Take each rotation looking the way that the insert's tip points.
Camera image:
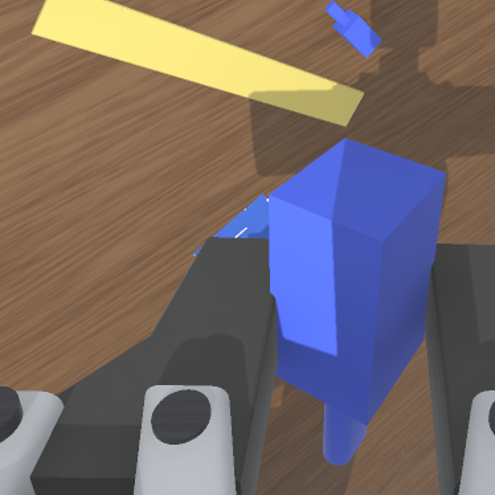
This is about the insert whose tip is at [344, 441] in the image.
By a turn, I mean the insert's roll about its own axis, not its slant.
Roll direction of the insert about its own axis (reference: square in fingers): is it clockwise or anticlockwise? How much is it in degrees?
clockwise, 30 degrees
